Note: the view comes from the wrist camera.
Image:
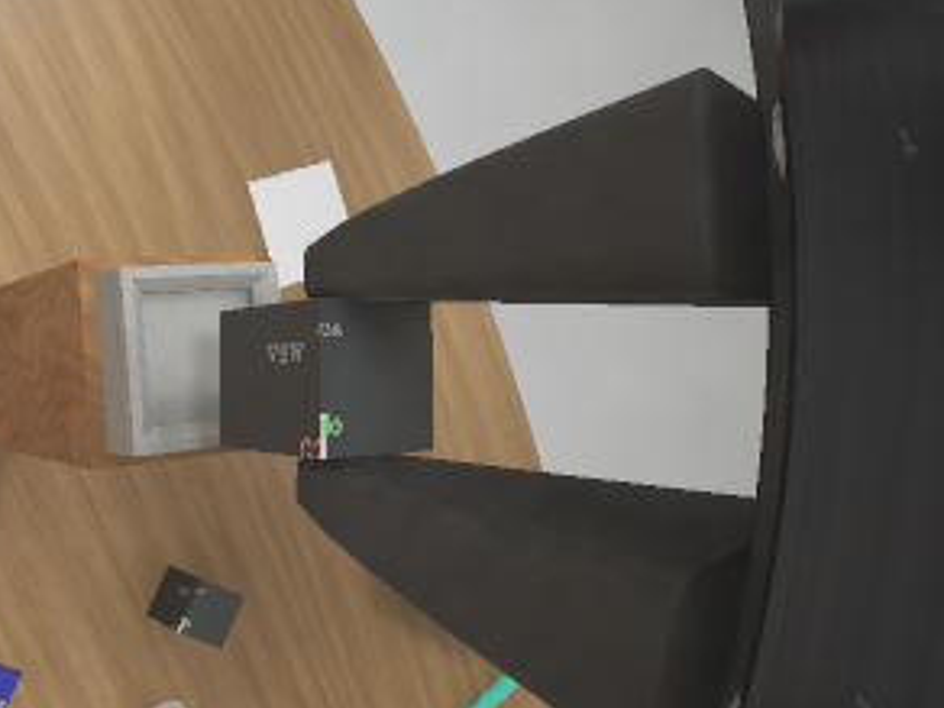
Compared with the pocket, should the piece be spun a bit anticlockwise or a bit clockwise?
anticlockwise
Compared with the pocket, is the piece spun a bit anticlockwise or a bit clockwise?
clockwise
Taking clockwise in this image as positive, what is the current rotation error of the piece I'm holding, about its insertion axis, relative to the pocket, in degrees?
+4.3°
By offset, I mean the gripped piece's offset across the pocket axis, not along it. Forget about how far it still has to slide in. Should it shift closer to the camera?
Yes
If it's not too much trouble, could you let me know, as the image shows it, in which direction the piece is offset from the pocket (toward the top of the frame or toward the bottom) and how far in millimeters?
Toward the bottom of the frame, 3.2 mm
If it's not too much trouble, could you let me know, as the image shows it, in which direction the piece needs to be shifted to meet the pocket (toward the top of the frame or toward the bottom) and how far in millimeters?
Toward the top of the frame, 3.2 mm
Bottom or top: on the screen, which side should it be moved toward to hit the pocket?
top
